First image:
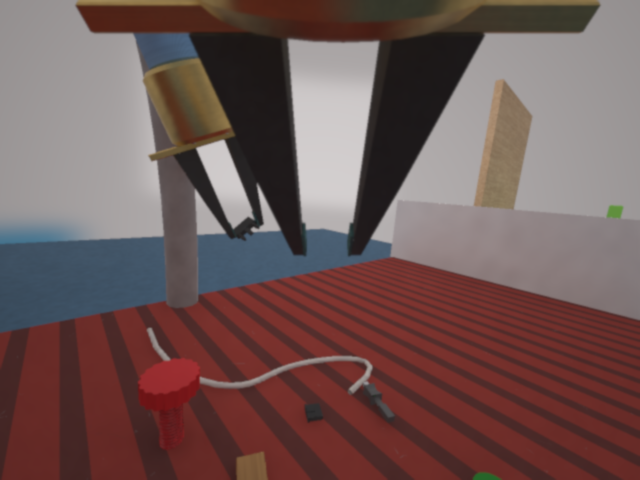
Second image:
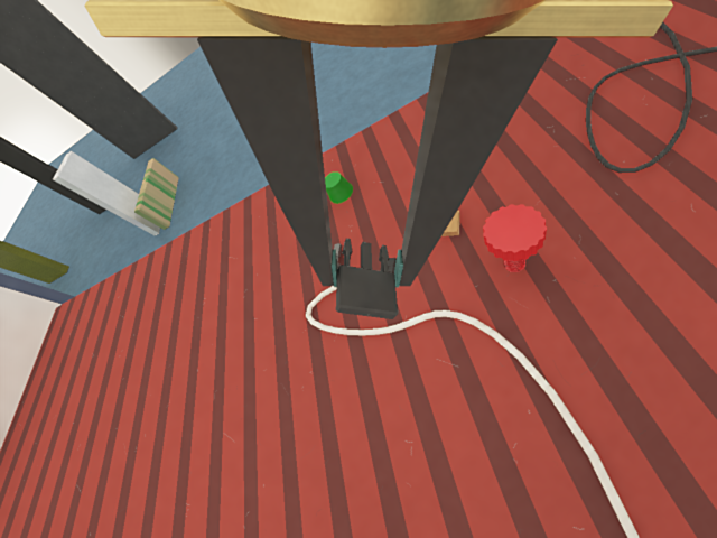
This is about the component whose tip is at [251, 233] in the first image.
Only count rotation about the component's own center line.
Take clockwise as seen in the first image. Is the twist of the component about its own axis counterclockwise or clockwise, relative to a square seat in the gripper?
Counterclockwise
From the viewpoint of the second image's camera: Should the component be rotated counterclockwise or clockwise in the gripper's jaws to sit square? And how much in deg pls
Counterclockwise, 17 deg
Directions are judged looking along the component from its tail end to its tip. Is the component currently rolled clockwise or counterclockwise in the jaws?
Clockwise
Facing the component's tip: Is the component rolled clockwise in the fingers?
No
